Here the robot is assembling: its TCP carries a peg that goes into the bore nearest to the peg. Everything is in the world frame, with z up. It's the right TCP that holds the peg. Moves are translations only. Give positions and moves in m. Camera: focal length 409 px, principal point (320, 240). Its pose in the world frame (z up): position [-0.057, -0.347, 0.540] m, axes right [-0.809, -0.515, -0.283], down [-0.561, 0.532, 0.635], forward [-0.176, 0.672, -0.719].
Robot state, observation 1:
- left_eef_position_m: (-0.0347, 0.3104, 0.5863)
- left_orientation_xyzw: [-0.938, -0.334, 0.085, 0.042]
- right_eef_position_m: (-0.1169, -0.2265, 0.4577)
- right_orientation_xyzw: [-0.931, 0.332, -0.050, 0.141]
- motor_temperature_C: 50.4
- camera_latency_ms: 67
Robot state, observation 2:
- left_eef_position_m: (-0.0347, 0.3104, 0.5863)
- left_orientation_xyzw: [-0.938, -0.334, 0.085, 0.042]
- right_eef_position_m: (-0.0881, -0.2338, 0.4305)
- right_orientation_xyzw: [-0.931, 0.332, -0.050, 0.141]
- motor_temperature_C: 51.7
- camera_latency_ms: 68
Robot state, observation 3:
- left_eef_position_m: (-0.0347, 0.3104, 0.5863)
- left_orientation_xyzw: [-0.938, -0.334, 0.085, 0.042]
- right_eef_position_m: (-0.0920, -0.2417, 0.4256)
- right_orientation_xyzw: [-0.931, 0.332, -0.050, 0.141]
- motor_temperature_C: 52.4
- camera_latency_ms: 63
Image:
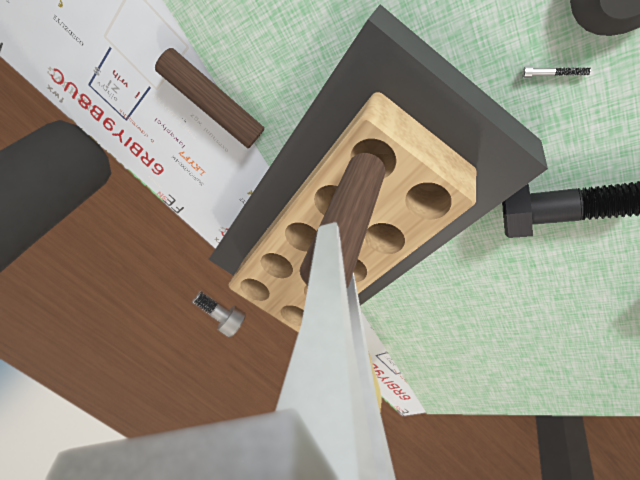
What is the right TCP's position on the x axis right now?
-0.0920 m
